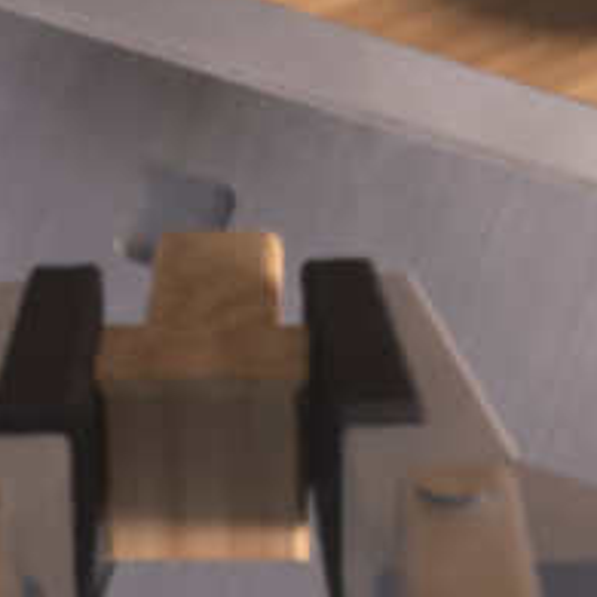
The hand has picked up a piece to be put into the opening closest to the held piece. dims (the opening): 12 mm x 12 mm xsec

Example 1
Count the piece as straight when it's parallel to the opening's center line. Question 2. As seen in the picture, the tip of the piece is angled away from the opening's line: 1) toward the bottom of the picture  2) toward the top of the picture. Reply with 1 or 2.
2
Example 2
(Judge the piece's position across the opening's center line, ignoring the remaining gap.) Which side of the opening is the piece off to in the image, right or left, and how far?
Right, 4.2 mm
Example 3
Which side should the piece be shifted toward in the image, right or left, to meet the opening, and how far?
Left, 4.2 mm
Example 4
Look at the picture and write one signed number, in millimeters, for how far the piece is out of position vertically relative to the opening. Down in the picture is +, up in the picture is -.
-4.3 mm
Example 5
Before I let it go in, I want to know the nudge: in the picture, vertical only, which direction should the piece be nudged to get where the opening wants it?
Down
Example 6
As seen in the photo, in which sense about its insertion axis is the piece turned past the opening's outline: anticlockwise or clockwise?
anticlockwise
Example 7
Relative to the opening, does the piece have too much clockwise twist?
No.
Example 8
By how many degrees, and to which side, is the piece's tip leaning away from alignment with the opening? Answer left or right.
4 degrees, right
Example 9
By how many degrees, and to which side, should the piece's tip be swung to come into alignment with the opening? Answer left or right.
4 degrees, left
